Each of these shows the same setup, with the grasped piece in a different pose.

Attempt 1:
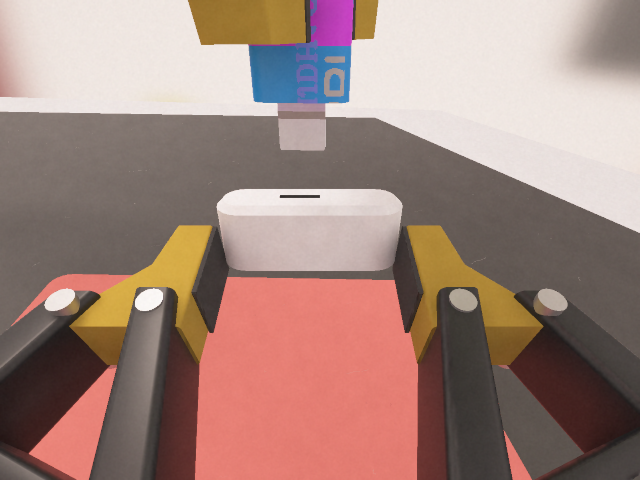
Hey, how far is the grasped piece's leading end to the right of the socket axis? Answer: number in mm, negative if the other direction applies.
1
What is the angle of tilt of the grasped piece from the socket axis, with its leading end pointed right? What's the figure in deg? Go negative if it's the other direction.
0
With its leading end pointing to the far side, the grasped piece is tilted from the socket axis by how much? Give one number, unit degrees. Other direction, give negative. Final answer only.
0

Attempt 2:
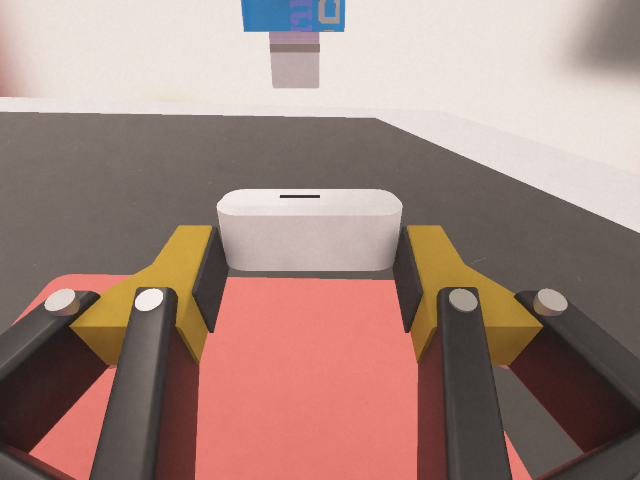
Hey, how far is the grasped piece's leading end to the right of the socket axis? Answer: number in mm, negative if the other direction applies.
0
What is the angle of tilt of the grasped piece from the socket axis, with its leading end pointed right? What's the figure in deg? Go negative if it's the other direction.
0
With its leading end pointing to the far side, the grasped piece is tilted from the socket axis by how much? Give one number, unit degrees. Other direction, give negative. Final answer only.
0
